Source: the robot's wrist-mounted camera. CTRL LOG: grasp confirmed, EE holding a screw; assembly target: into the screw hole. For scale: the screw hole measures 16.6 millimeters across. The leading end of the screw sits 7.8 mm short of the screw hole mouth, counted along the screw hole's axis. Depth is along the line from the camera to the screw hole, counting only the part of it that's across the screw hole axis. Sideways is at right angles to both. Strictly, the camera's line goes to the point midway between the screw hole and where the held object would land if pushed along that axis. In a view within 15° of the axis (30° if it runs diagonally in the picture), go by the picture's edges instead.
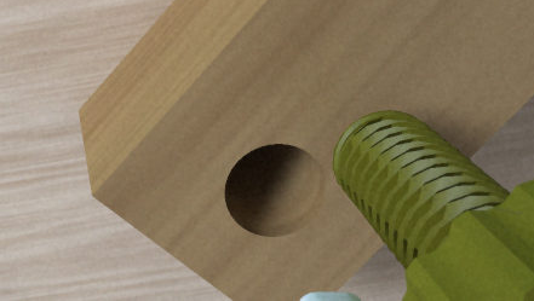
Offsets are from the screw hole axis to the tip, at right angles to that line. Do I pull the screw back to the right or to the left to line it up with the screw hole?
left
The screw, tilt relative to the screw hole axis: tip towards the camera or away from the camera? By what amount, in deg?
0°
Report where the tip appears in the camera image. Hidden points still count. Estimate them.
(383, 156)
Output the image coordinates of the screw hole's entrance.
(275, 191)
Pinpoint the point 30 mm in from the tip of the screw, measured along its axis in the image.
(496, 272)
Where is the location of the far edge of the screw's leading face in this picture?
(409, 191)
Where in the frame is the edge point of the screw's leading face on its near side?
(356, 121)
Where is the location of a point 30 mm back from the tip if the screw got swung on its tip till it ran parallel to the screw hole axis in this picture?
(496, 272)
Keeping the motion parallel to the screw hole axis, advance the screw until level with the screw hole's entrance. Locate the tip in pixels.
(362, 135)
